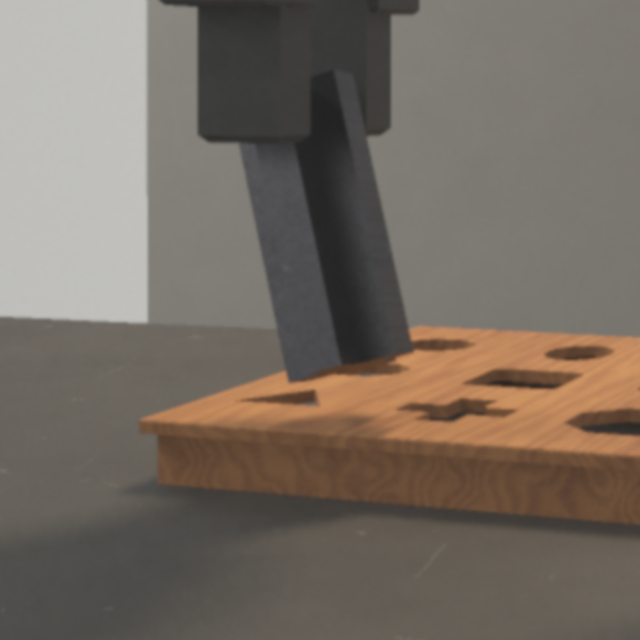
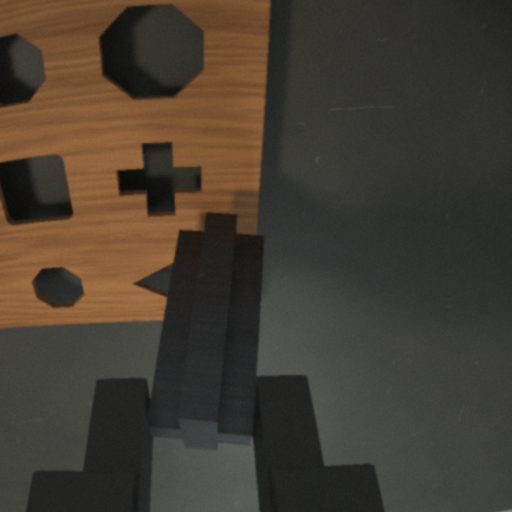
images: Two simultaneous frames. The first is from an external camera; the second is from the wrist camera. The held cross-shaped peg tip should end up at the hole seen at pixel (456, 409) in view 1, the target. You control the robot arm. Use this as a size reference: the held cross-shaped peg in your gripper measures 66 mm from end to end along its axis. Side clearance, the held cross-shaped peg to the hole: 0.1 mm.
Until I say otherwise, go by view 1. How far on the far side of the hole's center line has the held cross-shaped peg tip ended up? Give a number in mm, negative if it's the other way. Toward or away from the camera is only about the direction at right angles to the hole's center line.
-11.0
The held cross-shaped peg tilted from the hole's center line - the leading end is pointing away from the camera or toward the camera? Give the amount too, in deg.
14° toward
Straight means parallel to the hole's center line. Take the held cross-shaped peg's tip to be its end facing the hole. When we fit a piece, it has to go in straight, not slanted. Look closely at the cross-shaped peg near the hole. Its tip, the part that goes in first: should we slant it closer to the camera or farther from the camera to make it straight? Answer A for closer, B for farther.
B
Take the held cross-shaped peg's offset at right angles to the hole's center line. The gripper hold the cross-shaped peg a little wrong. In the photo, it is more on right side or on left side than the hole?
Left side
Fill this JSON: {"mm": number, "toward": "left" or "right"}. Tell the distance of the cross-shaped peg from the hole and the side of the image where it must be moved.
{"mm": 24.0, "toward": "right"}
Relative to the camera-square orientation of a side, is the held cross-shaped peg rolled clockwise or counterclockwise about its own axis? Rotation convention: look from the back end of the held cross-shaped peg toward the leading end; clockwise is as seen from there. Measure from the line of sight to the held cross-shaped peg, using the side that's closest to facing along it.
Clockwise
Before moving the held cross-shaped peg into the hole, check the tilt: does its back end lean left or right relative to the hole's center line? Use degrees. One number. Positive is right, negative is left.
-12
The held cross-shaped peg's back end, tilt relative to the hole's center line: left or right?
Left
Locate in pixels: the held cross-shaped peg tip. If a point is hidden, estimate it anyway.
[351, 367]
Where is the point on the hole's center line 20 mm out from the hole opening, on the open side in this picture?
[456, 324]
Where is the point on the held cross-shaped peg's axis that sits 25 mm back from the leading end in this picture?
[328, 260]
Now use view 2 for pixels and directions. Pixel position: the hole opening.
[159, 180]
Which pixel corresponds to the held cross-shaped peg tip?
[221, 241]
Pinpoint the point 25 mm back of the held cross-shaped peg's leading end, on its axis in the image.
[214, 304]
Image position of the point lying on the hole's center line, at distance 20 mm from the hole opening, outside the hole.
[155, 209]
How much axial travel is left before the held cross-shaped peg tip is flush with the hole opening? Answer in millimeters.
12.1 mm
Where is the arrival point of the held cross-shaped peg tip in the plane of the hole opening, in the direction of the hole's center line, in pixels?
[219, 223]
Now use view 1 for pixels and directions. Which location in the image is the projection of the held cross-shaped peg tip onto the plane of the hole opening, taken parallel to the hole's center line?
[351, 421]
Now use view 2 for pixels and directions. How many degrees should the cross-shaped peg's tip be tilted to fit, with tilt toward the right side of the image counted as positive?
-6°
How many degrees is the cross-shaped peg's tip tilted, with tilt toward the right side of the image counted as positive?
6°
